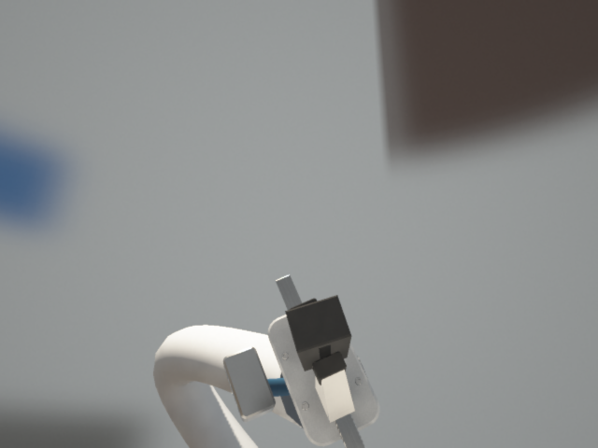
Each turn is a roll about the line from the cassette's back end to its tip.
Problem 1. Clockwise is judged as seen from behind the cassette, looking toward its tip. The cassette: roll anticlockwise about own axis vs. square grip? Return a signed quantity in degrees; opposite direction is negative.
6
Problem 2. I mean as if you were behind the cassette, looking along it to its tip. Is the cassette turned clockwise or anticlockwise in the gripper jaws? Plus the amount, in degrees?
Anticlockwise, 6°
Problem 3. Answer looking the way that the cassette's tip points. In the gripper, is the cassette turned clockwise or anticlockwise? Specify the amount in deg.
Anticlockwise, 6°
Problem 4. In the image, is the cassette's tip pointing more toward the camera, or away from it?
Toward
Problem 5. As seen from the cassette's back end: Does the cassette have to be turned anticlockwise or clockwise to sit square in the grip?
Clockwise
